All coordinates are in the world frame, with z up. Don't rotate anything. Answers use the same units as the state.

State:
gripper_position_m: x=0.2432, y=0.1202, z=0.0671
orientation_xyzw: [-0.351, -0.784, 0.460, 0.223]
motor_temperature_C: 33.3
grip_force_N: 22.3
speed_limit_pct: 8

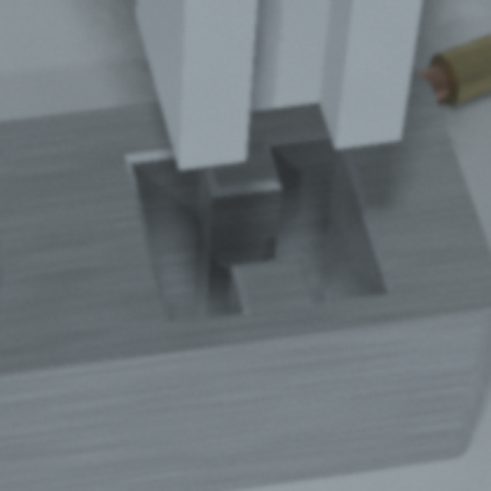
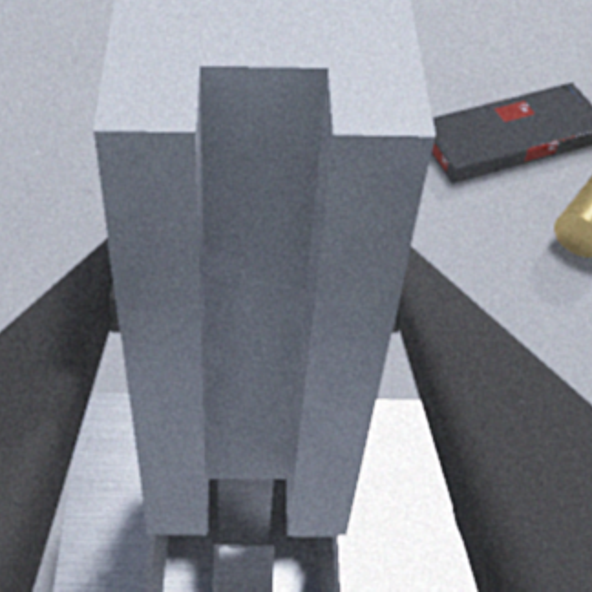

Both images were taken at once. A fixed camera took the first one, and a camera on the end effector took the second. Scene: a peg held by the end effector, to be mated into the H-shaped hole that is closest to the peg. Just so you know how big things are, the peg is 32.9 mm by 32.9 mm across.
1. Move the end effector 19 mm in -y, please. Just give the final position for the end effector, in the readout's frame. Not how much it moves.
x=0.2432, y=0.1012, z=0.0671
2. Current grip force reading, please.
22.3 N
